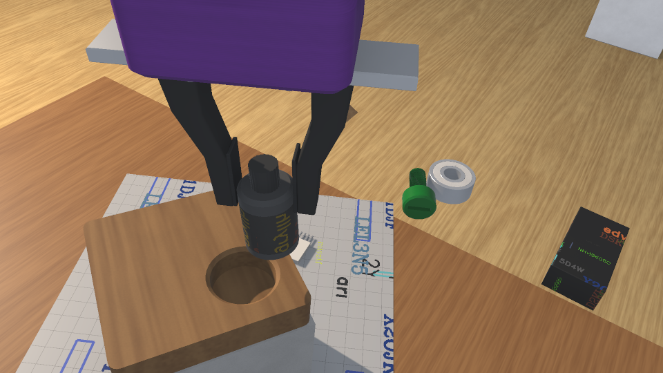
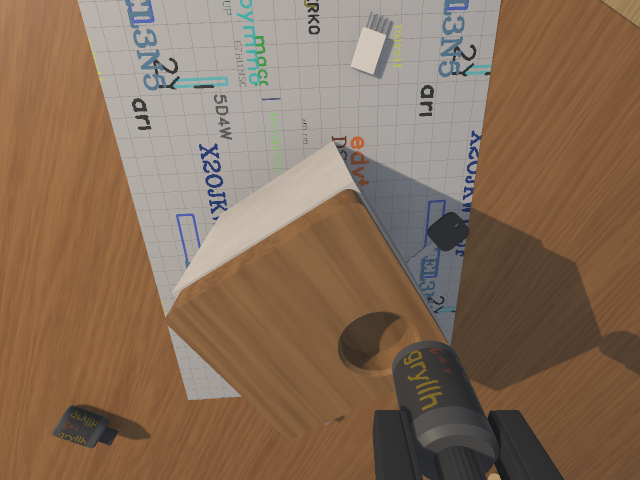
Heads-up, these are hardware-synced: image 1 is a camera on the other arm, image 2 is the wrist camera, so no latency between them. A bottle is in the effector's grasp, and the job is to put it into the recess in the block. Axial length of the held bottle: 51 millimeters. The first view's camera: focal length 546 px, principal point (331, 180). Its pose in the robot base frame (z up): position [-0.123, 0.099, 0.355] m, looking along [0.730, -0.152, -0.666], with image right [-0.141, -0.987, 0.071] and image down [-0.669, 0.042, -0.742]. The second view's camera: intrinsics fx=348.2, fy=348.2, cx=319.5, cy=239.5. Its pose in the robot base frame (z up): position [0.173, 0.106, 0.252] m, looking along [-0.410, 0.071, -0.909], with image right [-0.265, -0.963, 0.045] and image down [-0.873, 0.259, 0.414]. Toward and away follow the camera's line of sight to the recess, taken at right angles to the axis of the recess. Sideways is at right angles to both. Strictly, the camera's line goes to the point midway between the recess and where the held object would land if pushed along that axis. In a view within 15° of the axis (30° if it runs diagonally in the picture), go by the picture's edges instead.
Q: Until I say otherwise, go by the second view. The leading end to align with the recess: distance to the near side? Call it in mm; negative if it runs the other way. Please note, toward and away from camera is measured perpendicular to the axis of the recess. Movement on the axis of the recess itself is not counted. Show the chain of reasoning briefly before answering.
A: The second view: leading end at (424, 363), recess at (379, 345)
The first view: leading end at (272, 242), recess at (243, 274)
Let g be the gap along the axis, d the offset away from the second view's camera, and s the offset to the right in the second view
s ≈ 15.7 mm
In the second view it looks 10.8 mm out along the axis: 0.68 g + 0.73 d - 0.05 s = 10.8
In the first view it looks 14.6 mm out along the axis: 0.62 g - 0.78 d + 0.05 s = 14.6
Solving: g = 19.5 mm, d = -2.2 mm
Answer: -2.2
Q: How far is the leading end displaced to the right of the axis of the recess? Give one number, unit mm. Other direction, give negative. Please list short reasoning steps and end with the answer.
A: Leading end at (424, 363), recess at (379, 345)
Gap along the axis ≈ 19.5 mm
Pushed straight in, it lands at (410, 331)
Its miss has a component of 34.7 px right
Scale that way ≈ 2.21 px/mm
Offset = 34.7 / 2.21 = 15.7 mm
Answer: 15.7
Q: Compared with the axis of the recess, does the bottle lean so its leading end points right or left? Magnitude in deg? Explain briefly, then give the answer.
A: Leading end at (424, 363)
30 mm back along its center line: (446, 431)
If it were straight, that would be at (454, 431)
The difference has a component of 7.3 px left
At about 3.14 px/mm, that's 7.3 / 3.14 = 2.3 mm
Its back end leans asin(2.3 / 30) = 4° that way, so its leading end points right
Answer: right, 4°
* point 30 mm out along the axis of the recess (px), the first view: (240, 235)
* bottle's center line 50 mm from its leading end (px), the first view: (263, 165)
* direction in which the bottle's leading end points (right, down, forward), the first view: [0.01, 0.75, 0.66]
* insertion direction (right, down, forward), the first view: [-0.07, 0.74, 0.67]
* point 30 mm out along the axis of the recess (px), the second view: (394, 400)
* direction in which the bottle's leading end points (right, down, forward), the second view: [0.04, -0.41, 0.91]
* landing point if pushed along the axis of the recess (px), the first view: (272, 266)
